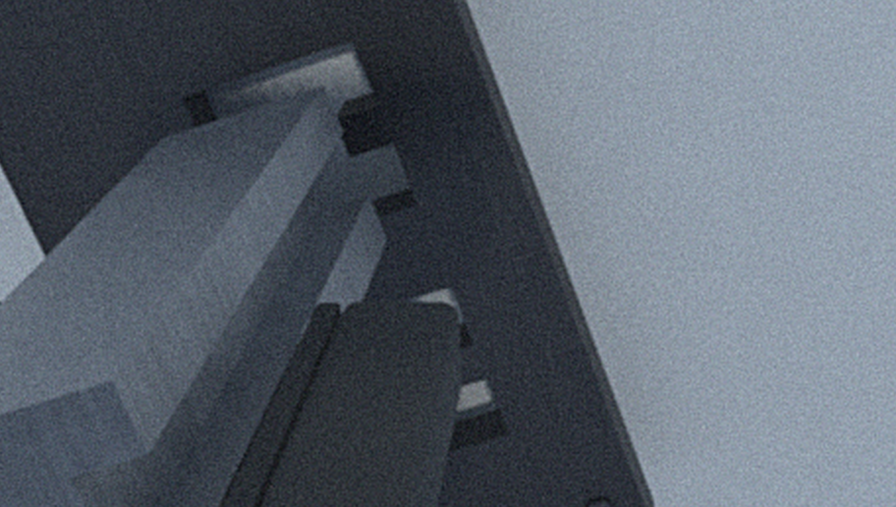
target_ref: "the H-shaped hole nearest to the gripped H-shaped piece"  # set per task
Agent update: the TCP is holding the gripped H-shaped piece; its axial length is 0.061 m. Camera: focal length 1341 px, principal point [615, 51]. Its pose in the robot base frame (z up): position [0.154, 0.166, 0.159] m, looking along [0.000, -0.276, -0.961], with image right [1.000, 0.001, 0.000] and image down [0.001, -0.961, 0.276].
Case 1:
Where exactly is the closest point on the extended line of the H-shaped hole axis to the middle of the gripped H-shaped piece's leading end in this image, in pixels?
[276, 189]
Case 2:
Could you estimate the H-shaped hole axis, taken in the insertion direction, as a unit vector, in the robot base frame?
[0.00, 0.00, -1.00]
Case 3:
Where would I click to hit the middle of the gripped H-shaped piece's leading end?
[276, 189]
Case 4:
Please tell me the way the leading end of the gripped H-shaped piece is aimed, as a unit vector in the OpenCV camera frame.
[0.00, -0.27, 0.96]
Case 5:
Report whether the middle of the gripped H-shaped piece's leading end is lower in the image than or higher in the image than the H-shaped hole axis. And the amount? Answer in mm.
0.0 mm
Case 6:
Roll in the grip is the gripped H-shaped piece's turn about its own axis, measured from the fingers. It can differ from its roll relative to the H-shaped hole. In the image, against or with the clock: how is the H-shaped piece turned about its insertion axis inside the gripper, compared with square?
against the clock
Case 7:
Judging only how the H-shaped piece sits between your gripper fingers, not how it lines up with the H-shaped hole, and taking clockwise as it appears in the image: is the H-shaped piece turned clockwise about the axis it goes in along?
No
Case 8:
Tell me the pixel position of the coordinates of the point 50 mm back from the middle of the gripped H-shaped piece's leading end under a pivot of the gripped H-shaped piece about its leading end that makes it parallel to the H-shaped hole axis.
[105, 452]
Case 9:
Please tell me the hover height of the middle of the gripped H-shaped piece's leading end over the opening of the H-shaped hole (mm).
11.5 mm
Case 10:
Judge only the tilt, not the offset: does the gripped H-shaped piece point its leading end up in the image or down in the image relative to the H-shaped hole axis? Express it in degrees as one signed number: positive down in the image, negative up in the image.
0
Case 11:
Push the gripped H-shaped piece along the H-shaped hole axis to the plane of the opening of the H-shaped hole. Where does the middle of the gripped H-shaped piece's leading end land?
[300, 151]
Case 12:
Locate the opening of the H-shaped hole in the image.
[301, 151]
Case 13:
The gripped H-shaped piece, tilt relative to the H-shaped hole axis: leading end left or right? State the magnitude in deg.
0°
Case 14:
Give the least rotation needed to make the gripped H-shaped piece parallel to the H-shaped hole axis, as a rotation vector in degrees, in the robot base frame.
[0, 0, 0]
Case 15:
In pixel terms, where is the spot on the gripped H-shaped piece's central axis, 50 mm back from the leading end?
[103, 448]
